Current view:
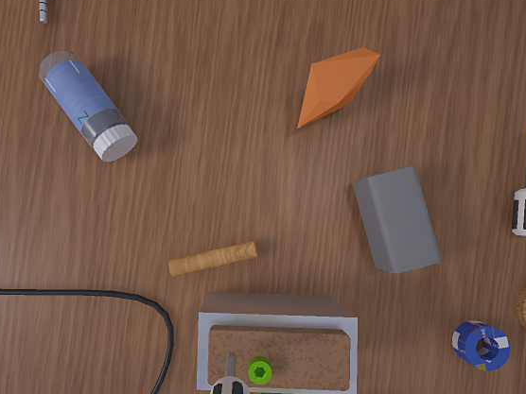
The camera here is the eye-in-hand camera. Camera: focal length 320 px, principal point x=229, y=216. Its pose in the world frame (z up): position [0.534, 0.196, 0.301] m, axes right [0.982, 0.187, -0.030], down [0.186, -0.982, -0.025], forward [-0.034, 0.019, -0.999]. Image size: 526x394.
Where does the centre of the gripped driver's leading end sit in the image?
x=231, y=356
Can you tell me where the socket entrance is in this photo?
x=260, y=372
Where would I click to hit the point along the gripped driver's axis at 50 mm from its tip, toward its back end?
x=230, y=390
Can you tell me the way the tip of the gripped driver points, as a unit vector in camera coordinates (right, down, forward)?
[0.02, 0.10, 0.99]
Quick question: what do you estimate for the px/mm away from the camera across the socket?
1.6
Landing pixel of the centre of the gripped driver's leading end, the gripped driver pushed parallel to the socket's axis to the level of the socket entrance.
x=231, y=354
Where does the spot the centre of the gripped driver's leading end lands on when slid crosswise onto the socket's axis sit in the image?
x=260, y=375
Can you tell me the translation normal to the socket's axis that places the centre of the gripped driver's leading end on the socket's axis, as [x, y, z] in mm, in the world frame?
[20.4, -8.2, 0.0]
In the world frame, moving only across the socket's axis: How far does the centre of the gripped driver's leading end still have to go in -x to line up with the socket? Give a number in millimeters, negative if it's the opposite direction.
-20
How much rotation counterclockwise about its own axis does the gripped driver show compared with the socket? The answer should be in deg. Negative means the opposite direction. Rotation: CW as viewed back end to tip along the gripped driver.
1
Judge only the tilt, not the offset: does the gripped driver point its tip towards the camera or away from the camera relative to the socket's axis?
Away
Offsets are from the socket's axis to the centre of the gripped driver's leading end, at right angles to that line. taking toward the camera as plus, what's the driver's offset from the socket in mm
+13 mm
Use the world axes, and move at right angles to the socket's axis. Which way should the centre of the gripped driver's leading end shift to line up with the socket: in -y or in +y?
-y
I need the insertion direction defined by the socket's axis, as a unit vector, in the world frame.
[0.00, 0.00, -1.00]
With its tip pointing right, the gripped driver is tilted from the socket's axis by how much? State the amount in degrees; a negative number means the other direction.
-1
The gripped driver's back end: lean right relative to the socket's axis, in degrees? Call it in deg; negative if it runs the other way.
1
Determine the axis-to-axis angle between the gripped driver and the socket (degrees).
5 degrees
